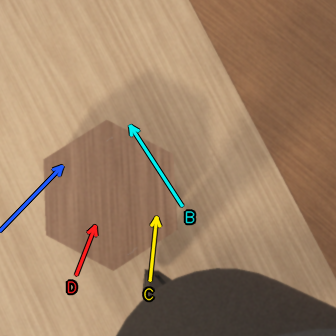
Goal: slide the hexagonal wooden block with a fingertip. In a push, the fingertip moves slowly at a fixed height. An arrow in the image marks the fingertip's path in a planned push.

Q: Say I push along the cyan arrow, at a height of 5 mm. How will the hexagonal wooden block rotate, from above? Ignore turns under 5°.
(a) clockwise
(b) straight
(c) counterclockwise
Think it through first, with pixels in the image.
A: The push goes from [182, 205] to [130, 126].
In the image, it goes mostly up.
The center of mass is at [108, 194].
The push's line passes right of the center of mass.
Pushing up, right of the center of mass, turns it counterclockwise.
Answer: c
